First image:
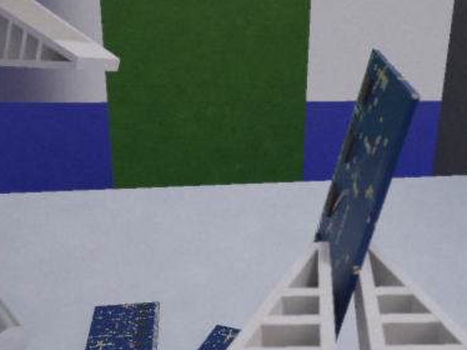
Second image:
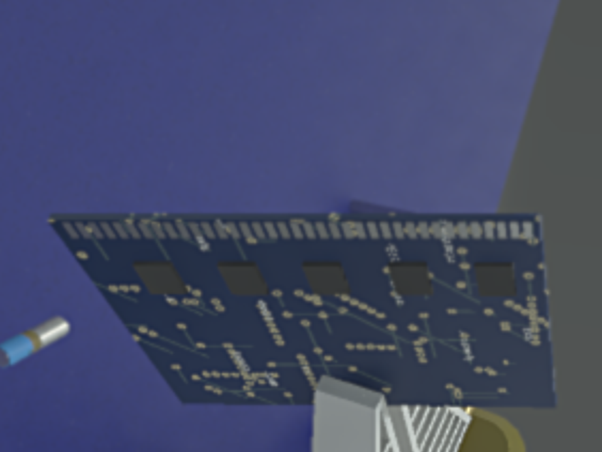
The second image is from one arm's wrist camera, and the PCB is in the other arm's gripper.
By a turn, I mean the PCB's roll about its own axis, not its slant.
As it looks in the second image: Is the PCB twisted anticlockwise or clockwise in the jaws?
Anticlockwise
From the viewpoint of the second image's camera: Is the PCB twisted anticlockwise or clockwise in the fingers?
Anticlockwise
